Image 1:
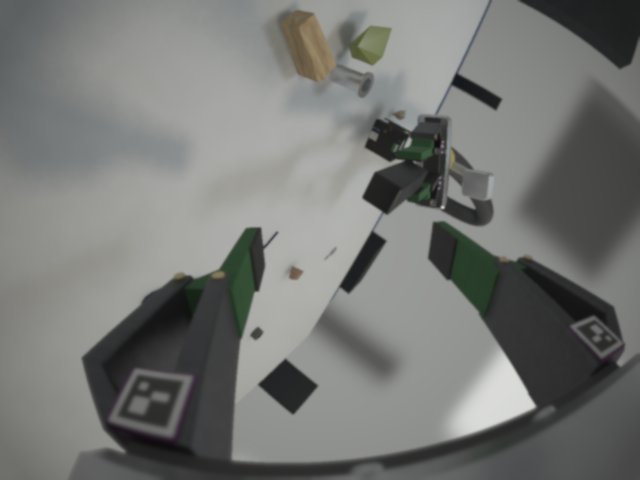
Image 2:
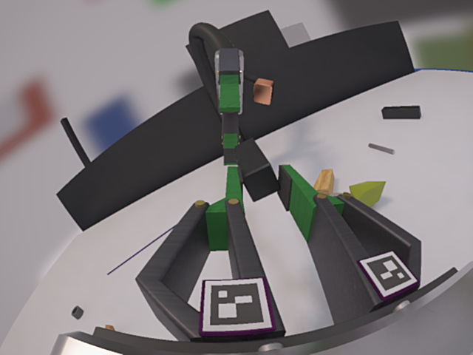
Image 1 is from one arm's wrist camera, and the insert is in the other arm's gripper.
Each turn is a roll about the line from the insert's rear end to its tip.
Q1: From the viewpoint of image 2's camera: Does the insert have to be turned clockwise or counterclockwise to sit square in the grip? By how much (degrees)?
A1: Clockwise, 25.4°
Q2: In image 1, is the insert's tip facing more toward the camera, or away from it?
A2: Toward
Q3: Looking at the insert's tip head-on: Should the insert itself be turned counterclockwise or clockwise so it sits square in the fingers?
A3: Counterclockwise
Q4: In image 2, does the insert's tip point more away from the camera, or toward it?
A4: Away
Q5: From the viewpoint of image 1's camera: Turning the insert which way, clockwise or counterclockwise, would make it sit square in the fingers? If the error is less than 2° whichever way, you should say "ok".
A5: Counterclockwise
